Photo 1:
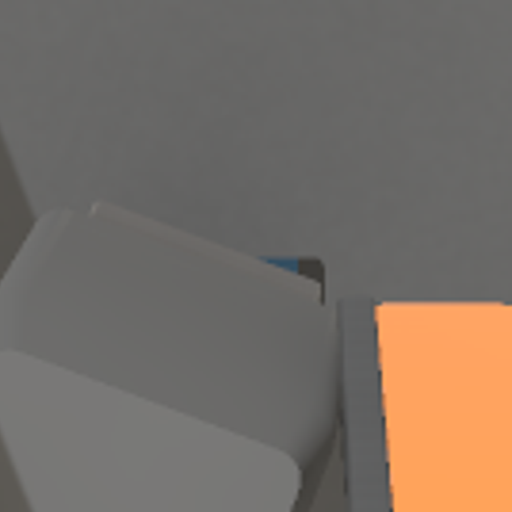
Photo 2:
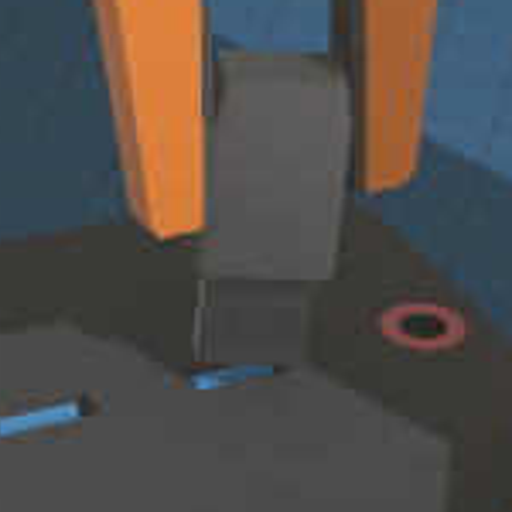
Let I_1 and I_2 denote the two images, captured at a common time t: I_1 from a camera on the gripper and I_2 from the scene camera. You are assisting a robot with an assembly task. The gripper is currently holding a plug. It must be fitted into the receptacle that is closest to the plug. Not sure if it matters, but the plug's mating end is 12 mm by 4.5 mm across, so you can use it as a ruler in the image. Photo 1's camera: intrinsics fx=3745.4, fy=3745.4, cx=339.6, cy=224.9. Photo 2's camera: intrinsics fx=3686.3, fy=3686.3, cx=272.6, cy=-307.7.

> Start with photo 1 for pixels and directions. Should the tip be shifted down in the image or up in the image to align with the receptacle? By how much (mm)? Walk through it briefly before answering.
Tip at [195, 281], receptacle at [202, 305]
Gap along the axis ≈ 2.6 mm
Pushed straight in, it lands at [196, 269]
Its miss has a component of 36.6 px up in the image
Scale that way ≈ 19.3 px/mm
Offset = 36.6 / 19.3 = 1.9 mm
So: down, 1.9 mm

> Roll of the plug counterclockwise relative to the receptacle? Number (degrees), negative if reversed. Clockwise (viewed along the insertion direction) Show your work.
Across its tip, its midline runs from [82, 238] to [308, 323]
Matched to the receptacle, that would run from [75, 280] to [315, 281]
So it's rolled about 21° clockwise
So: -21

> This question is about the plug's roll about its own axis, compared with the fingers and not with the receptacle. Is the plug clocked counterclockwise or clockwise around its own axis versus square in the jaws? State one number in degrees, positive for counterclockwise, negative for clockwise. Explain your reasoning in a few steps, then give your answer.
Across its tip, its midline runs from [82, 238] to [308, 323]
Square in the fingers, that would run from [75, 281] to [315, 281]
So it's rolled about 21° clockwise
So: -21

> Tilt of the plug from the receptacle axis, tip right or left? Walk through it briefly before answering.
Tip at [195, 281]
30 mm back along its center line: [133, 443]
If it were straight, that would be at [172, 445]
The difference has a component of 38.3 px left
At about 23.89 px/mm, that's 38.3 / 23.89 = 1.6 mm
Its rear end leans asin(1.6 / 30) = 3° that way, so its tip points right
So: right

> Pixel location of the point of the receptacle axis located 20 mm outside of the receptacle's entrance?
[188, 409]

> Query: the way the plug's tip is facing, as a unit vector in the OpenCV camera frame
[0.05, -0.21, 0.98]

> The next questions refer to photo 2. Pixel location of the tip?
[247, 356]

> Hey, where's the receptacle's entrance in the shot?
[236, 368]

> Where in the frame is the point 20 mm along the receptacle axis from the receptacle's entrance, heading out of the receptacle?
[247, 212]

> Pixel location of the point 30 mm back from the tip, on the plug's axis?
[277, 115]

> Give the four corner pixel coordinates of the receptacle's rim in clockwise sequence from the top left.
[178, 368], [275, 347], [295, 368], [197, 390]

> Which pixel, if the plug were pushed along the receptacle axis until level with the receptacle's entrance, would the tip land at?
[246, 376]

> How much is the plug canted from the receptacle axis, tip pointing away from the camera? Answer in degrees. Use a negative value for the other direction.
-1

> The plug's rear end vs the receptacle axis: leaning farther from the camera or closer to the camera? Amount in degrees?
farther, 1°

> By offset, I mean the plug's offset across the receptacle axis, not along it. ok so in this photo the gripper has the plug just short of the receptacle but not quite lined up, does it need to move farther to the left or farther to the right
farther to the left

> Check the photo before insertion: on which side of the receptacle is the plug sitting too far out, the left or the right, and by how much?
The right, 1.1 mm
